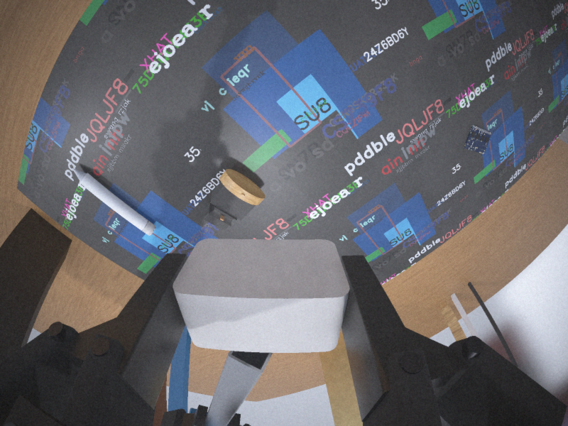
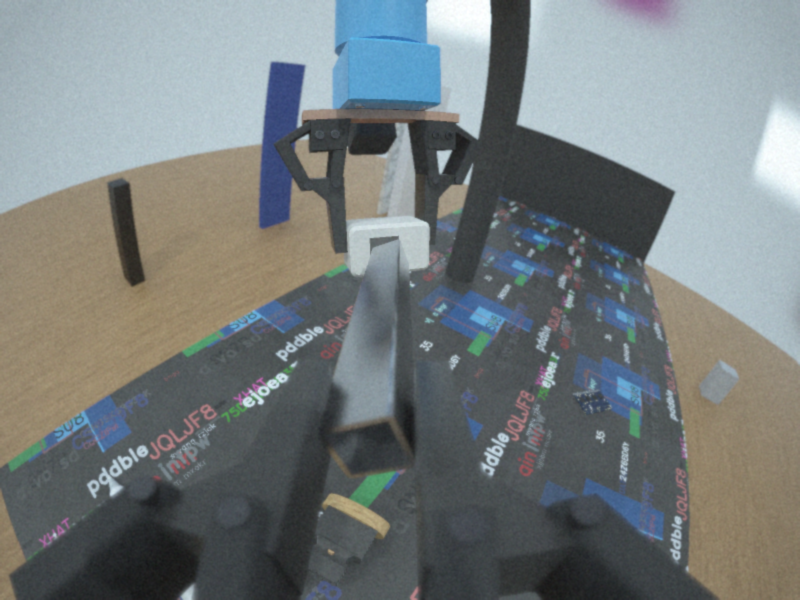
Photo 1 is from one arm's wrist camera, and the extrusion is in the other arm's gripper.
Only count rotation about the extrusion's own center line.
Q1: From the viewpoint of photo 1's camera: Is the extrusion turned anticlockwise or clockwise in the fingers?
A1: clockwise
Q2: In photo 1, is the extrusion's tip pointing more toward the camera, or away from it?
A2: toward
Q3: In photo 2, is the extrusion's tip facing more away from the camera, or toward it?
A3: away
